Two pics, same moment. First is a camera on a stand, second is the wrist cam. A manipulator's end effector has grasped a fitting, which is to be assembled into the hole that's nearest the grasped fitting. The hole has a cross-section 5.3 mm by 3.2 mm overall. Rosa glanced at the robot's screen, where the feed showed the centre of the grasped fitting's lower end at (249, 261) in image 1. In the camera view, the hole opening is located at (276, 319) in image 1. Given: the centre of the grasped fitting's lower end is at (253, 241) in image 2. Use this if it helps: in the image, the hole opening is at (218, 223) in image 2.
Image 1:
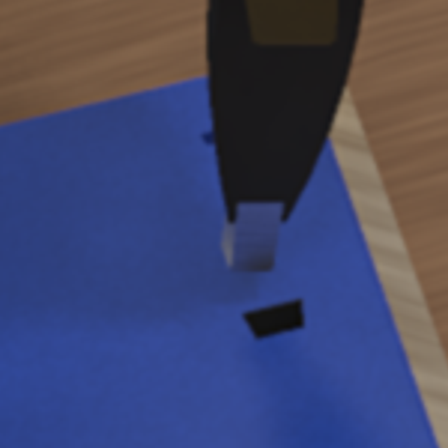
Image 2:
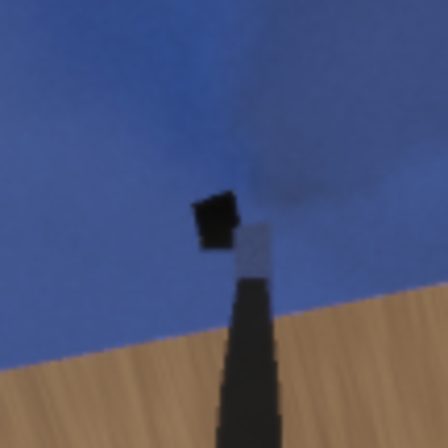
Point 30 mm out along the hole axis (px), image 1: (224, 63)
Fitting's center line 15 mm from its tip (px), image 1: (264, 148)
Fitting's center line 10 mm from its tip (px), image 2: (253, 337)
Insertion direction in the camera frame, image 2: [0.00, -0.52, 0.85]
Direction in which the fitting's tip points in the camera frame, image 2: [0.10, -0.70, 0.71]
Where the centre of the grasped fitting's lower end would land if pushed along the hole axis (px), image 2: (246, 206)
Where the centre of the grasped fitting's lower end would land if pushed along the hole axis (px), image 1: (258, 303)

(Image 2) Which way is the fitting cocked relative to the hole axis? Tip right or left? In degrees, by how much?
8° right

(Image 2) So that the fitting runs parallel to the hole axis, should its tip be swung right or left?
Left

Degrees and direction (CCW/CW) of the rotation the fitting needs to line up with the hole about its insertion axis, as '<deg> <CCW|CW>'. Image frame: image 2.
7 CCW

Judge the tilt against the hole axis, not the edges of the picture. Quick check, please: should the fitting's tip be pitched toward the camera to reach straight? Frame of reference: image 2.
No

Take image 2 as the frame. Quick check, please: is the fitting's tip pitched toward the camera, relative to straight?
Yes

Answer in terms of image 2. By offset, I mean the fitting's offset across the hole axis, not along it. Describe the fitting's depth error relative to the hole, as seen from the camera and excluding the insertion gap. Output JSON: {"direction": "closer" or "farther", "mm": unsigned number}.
{"direction": "closer", "mm": 1.0}

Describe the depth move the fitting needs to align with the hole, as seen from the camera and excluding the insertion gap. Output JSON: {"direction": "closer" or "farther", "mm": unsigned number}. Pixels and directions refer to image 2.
{"direction": "farther", "mm": 1.0}

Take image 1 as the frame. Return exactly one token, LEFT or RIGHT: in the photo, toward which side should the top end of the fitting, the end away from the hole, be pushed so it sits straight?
LEFT

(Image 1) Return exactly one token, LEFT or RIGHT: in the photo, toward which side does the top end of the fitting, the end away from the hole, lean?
RIGHT
